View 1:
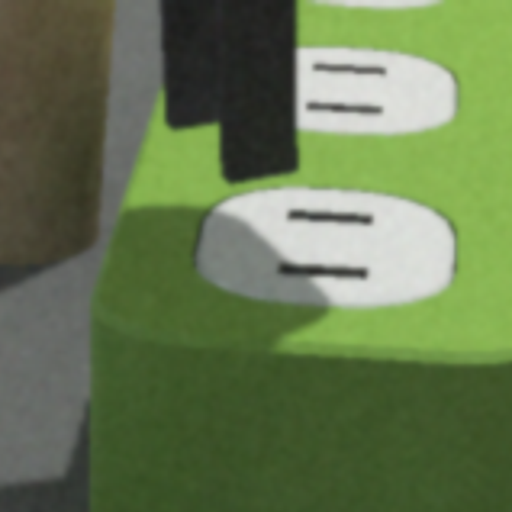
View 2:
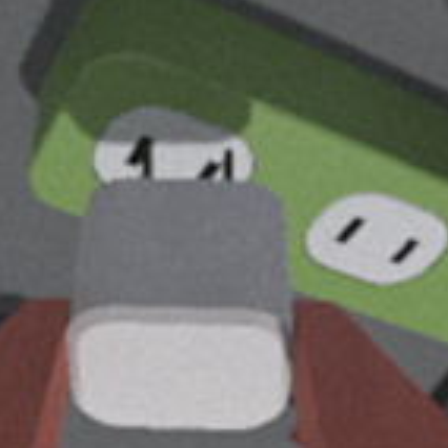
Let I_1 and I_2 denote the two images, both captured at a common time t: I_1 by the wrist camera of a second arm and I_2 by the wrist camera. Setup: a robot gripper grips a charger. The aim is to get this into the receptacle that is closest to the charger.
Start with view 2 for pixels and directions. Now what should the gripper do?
Swing the charger's tail end 4 degrees to the far side, pivoting on its tip. Roll it 26 degrees clockwise, as seen from its tail end. Shift the charger 2.5 mm left and 8.1 mm to the far side. Then guide it straight in.
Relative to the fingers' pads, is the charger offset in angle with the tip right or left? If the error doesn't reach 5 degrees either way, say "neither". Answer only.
neither
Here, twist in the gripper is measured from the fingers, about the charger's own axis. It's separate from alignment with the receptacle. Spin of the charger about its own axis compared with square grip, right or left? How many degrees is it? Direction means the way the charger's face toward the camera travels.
0 degrees
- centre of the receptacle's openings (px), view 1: (326, 243)
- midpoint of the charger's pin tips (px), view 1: (230, 150)
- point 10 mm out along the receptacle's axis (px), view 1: (332, 128)
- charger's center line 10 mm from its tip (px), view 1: (227, 32)
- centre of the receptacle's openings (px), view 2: (173, 164)
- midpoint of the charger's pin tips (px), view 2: (188, 161)
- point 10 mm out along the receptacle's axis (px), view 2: (172, 204)
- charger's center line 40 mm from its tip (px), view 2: (180, 349)
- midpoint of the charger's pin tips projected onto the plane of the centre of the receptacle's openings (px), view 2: (188, 128)
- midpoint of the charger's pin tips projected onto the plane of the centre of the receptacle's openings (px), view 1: (227, 243)
